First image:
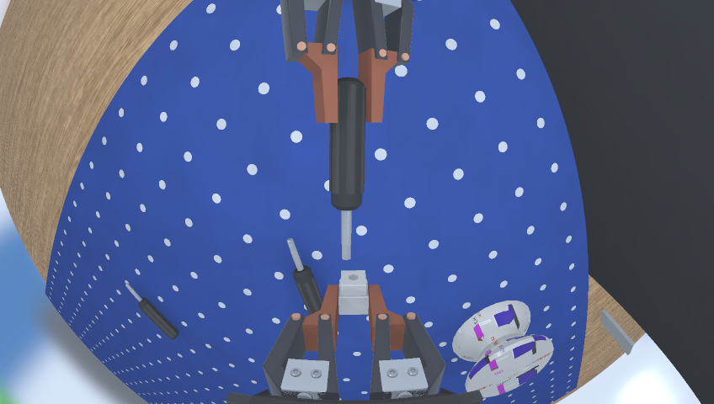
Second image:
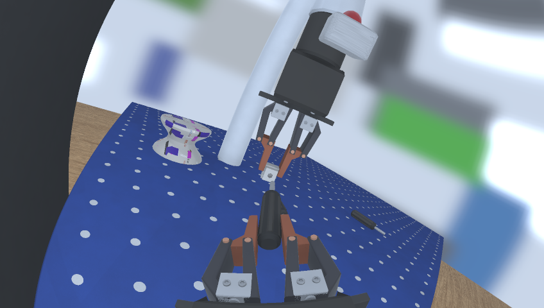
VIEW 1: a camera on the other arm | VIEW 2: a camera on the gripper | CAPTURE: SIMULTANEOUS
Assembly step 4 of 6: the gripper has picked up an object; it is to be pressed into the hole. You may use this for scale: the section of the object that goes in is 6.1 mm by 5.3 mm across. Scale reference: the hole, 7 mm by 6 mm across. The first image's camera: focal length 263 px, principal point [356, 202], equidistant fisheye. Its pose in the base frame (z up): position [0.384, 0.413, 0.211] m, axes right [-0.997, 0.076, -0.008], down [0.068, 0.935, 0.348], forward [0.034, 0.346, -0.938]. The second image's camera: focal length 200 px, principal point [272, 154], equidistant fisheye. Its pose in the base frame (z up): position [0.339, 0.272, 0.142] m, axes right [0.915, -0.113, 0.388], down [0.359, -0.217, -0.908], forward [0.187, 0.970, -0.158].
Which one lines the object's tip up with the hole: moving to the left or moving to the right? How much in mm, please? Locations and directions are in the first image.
right, 4 mm
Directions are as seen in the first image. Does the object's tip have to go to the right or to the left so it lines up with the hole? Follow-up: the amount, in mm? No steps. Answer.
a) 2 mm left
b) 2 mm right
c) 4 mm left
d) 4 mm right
d
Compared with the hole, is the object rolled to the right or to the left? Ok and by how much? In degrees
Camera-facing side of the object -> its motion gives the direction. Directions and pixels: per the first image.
Hard to tell from this view: probably between 25.0° left and 18.0° right. I'd look again from closer, or from another side.
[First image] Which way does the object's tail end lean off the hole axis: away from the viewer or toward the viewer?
away
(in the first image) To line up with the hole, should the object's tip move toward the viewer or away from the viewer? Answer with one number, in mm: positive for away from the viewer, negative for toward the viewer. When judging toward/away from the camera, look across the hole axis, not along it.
-4
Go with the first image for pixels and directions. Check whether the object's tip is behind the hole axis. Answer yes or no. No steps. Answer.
yes
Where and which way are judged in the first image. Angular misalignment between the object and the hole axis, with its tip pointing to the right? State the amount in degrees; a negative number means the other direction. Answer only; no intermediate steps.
-1.0
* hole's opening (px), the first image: [353, 277]
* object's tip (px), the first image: [346, 258]
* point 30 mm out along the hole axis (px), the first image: [353, 235]
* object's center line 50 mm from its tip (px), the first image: [346, 178]
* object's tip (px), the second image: [272, 182]
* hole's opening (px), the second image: [270, 175]
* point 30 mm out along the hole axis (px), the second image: [270, 184]
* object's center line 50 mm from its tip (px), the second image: [271, 204]
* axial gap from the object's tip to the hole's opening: 12 mm
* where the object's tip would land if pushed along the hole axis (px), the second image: [272, 179]
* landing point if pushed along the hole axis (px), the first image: [346, 273]
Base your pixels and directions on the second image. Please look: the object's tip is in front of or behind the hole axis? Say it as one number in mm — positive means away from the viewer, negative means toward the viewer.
5
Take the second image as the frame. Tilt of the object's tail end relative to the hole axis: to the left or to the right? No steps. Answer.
left
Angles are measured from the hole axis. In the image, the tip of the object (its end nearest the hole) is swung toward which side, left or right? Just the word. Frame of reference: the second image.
right
